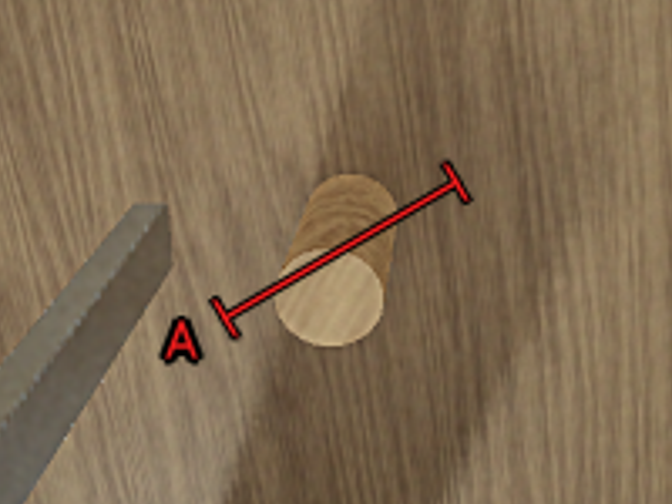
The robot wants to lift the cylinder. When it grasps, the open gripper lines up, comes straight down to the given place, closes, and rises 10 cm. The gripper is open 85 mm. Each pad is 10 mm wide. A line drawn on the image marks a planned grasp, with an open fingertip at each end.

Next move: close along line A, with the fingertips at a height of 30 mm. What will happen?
It's held firmly, and lifts cleanly.
